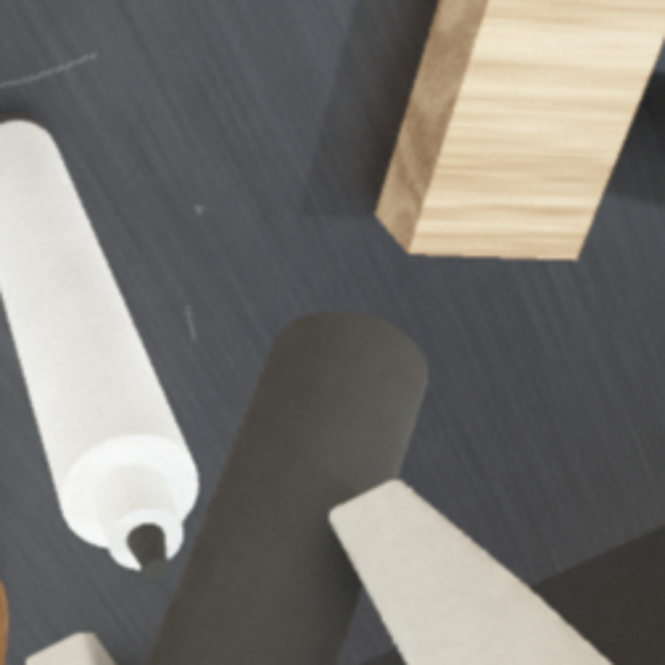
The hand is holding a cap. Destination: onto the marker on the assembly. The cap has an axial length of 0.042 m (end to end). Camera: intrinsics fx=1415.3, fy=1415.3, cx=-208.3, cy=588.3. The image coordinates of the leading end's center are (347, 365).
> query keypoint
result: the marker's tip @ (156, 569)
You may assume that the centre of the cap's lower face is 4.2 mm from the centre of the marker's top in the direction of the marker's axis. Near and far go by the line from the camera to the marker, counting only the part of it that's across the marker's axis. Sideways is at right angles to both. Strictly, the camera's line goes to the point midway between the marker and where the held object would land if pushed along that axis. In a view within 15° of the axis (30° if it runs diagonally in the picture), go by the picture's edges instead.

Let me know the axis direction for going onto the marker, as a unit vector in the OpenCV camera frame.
[0.00, -0.60, 0.80]
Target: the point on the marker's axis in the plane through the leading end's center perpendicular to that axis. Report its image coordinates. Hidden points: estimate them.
(165, 595)
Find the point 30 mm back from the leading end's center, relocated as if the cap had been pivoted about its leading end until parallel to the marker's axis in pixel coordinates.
(482, 568)
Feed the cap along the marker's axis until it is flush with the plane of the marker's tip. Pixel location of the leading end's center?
(332, 343)
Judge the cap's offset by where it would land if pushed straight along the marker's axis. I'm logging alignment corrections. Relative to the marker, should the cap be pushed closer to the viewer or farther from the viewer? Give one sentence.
It should be pushed farther from the viewer.
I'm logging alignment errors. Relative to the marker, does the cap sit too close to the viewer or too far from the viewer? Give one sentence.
It sits too close to the viewer.
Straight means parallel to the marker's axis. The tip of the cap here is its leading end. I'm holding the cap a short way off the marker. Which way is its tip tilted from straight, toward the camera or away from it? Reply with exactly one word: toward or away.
toward
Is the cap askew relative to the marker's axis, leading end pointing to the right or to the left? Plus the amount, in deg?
Right, 33°
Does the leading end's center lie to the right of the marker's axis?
Yes
